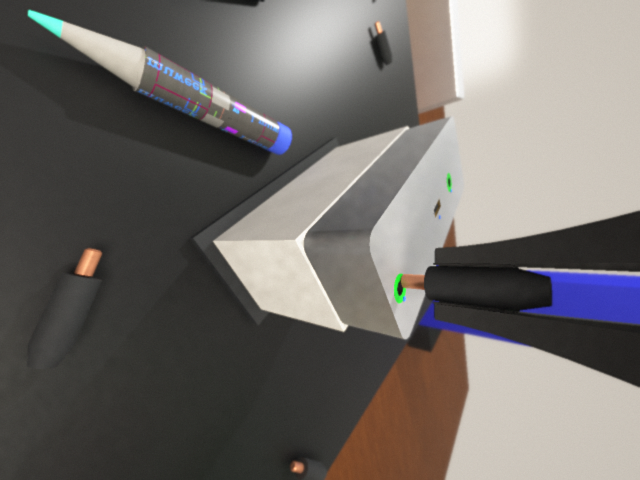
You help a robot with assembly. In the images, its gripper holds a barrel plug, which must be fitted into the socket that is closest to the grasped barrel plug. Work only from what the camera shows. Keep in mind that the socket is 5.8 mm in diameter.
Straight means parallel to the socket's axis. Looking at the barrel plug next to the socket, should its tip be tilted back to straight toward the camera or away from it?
Its tip should be tilted back toward the camera.
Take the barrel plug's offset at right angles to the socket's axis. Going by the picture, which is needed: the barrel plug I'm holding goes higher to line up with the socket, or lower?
lower
